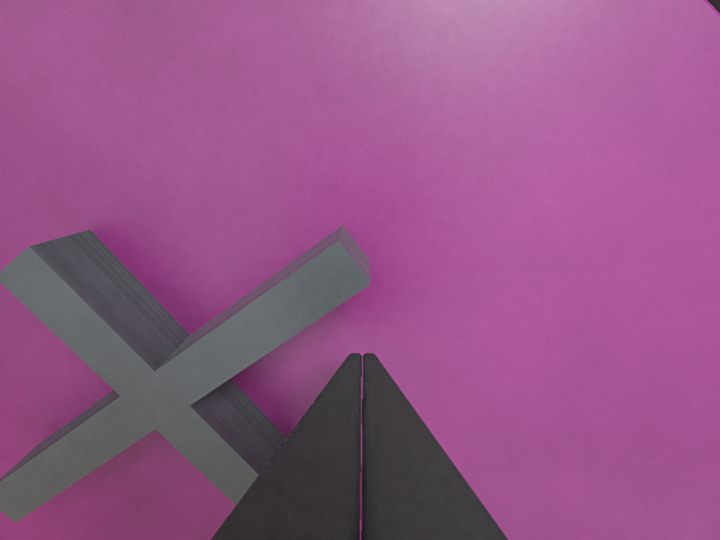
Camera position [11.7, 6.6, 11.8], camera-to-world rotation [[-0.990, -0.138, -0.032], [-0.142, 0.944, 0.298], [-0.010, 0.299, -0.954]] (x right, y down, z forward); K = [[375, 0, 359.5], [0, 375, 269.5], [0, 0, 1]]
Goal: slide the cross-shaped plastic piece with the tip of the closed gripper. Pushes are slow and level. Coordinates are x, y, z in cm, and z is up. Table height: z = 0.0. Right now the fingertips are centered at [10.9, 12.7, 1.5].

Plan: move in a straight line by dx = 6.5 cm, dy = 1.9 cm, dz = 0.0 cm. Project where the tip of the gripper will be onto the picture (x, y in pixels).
[154, 387]

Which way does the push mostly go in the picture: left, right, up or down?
left

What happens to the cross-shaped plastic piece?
It slides along with almost no turn.
